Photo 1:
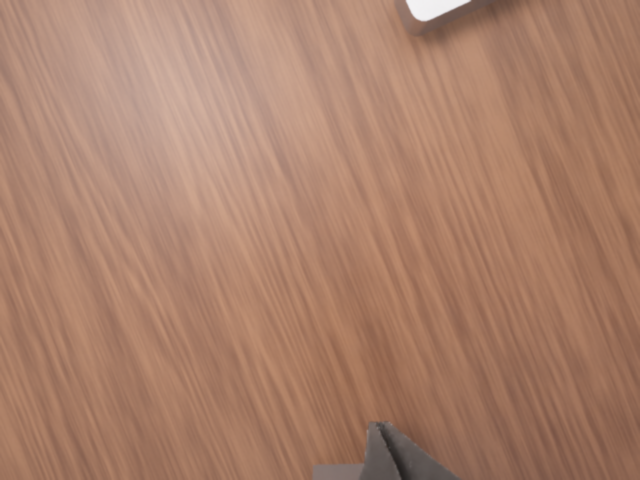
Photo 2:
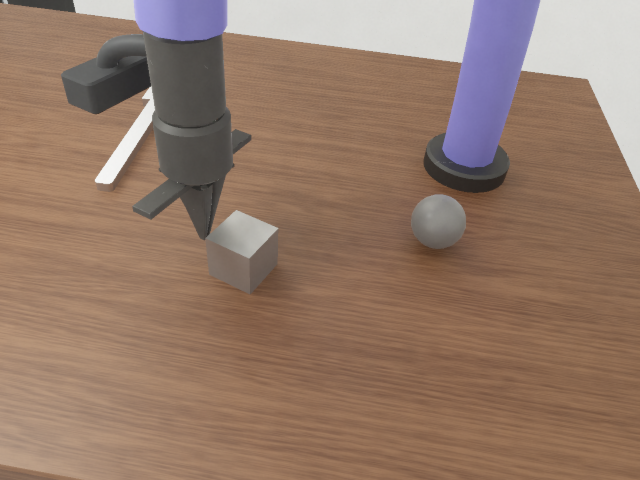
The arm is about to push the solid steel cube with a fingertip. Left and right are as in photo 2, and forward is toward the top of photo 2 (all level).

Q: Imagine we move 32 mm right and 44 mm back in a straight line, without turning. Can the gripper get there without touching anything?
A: No
